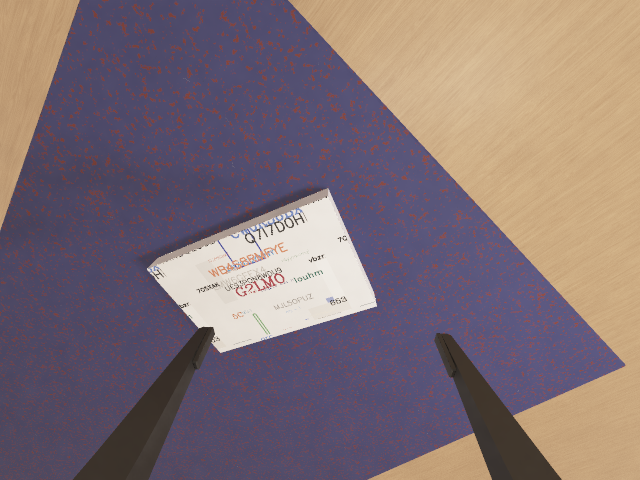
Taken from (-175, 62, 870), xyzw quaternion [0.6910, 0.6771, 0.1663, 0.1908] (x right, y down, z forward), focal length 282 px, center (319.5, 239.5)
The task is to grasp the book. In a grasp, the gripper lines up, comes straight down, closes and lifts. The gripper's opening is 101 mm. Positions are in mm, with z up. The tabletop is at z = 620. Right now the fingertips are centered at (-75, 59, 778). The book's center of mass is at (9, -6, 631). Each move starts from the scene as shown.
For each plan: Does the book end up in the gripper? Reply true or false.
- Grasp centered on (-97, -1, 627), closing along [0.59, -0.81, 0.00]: false
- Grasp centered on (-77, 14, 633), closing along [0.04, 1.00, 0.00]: false
